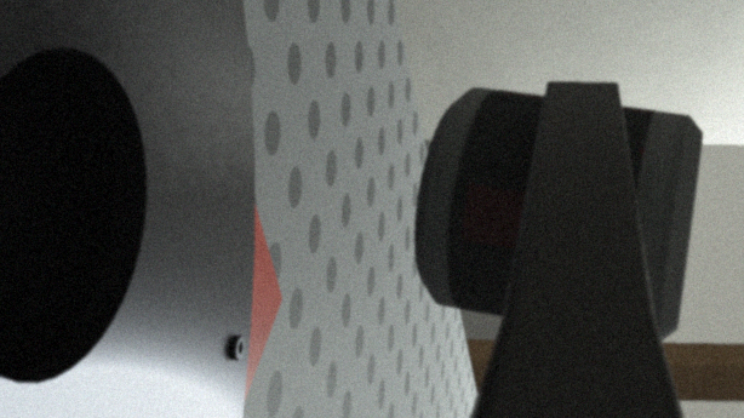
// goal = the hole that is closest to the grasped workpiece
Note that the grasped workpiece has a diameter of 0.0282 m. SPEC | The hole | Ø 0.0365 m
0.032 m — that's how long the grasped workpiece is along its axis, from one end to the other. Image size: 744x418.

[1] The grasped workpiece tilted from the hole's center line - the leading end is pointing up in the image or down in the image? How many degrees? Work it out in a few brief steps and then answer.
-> Leading end at (447, 192)
30 mm back along its center line: (678, 227)
If it were straight, that would be at (679, 196)
The difference has a component of 31.2 px down in the image
At about 7.95 px/mm, that's 31.2 / 7.95 = 3.9 mm
Its rear end leans asin(3.9 / 30) = 7° that way, so its leading end points up in the image
Answer: Up, 7°
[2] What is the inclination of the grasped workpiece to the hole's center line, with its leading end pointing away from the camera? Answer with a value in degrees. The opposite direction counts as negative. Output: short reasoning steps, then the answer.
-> If it were straight, the grasped workpiece would be seen about 81° from end-on
It's seen about 74° from end-on
Its rear end leans 81 - 74 = 7° towards the camera, so its leading end points away from the camera
Answer: 7
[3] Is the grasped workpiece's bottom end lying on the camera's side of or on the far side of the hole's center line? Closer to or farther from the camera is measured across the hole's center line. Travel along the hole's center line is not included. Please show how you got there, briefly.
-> Leading end at (447, 192), hole at (64, 211)
Gap along the axis ≈ 40.1 mm
Pushed straight in, it lands at (138, 187)
Its miss has a component of 71.3 px away from the camera
Scale that way ≈ 4.53 px/mm
Offset = 71.3 / 4.53 = 15.7 mm
Answer: Far side
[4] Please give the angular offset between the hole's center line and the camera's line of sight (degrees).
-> 59°
